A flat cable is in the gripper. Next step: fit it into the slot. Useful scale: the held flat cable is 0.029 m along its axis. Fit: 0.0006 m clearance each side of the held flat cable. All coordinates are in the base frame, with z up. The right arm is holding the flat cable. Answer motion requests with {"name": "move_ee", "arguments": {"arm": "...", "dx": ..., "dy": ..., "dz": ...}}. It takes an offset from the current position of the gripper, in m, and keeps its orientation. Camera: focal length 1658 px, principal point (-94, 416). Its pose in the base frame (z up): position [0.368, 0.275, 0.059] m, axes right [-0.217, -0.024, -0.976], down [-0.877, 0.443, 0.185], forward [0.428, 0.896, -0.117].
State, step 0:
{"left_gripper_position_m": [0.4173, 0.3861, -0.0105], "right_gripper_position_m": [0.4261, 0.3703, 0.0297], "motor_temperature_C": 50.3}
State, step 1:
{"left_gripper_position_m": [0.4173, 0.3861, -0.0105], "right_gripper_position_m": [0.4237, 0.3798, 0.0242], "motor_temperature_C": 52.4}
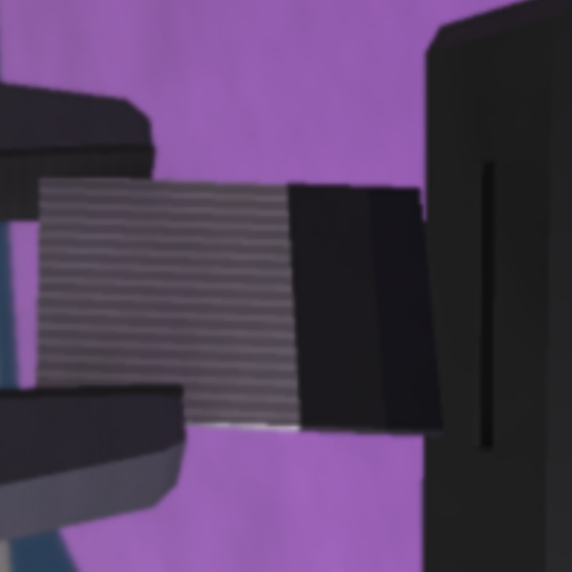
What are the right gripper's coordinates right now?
[0.4237, 0.3798, 0.0242]

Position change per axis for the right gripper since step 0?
[-0.0024, 0.0095, -0.0055]

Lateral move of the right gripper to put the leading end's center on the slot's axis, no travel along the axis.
{"name": "move_ee", "arguments": {"arm": "right", "dx": 0.0016, "dy": 0.0026, "dz": 0.0000}}

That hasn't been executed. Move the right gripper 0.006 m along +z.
{"name": "move_ee", "arguments": {"arm": "right", "dx": 0.0000, "dy": 0.0000, "dz": 0.0060}}

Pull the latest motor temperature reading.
52.4 C
